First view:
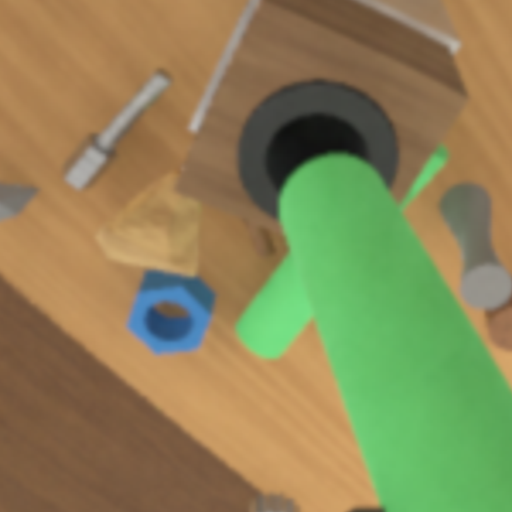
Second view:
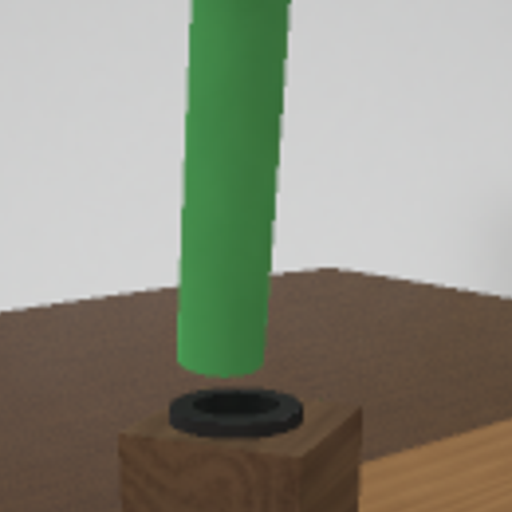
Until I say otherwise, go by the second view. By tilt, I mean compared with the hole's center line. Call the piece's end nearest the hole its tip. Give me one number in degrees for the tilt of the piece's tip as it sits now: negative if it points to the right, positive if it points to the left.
+3°

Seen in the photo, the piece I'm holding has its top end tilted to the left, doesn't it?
No

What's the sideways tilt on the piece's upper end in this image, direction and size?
Right, 3°

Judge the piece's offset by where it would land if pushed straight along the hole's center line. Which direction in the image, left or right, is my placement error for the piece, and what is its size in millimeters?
Left, 4.2 mm

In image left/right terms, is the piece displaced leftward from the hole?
Yes

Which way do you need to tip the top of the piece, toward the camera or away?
away

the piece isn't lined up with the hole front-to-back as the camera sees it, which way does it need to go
back, away from the camera

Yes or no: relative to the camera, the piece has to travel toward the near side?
No
